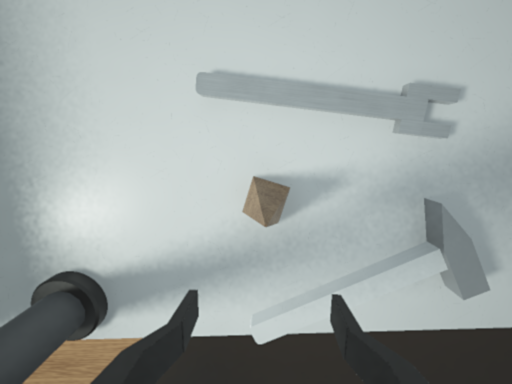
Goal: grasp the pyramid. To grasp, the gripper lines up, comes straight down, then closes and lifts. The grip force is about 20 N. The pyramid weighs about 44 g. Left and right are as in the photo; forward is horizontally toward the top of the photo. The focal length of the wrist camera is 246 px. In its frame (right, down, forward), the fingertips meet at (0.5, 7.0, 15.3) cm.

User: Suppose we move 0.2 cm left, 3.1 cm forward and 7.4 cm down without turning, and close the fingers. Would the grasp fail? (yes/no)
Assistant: no

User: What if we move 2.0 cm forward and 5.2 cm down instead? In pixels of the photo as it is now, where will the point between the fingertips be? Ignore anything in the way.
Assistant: (264, 242)

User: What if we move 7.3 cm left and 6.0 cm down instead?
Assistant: (181, 258)

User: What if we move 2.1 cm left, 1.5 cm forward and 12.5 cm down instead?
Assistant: (246, 221)

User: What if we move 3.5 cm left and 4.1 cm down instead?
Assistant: (219, 271)

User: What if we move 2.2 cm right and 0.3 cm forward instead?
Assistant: (299, 301)

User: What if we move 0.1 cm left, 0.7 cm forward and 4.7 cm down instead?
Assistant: (263, 259)

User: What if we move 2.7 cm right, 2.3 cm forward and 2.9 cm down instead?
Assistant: (301, 252)

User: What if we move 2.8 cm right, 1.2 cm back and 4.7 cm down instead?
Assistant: (299, 282)
